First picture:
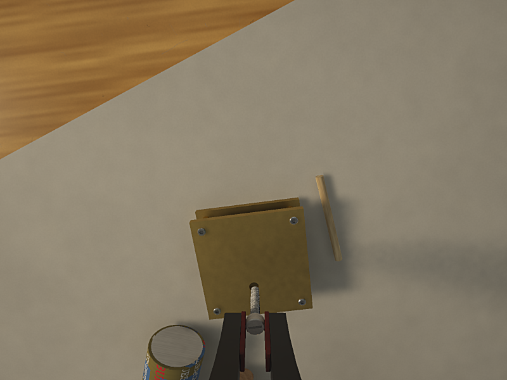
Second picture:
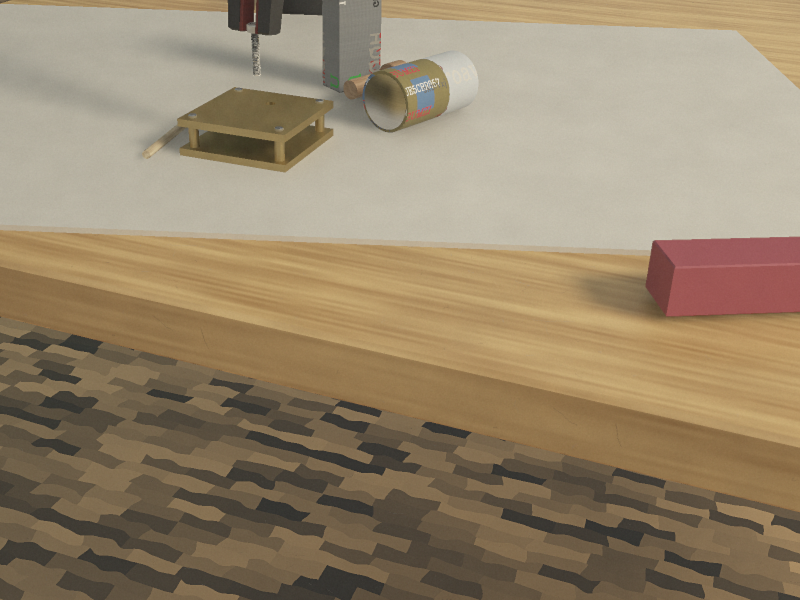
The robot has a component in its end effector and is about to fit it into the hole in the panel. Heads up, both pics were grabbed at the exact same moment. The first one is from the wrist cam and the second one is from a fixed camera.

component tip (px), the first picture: (255, 289)
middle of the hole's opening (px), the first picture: (254, 286)
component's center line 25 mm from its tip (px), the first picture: (255, 326)
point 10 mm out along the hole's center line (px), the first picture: (254, 298)
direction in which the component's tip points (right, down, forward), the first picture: [0.00, -0.25, 0.97]
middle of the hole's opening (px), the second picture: (270, 103)
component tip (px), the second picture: (257, 74)
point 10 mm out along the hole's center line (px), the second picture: (269, 84)
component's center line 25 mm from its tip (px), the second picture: (254, 24)
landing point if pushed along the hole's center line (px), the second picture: (258, 108)
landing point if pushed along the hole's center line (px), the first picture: (255, 270)
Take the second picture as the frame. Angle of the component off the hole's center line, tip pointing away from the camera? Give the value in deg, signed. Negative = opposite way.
1
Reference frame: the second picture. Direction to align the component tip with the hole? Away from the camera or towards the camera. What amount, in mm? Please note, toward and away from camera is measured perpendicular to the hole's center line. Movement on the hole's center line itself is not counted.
away, 8.0 mm
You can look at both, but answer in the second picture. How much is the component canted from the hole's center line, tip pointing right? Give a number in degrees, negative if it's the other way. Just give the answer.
1
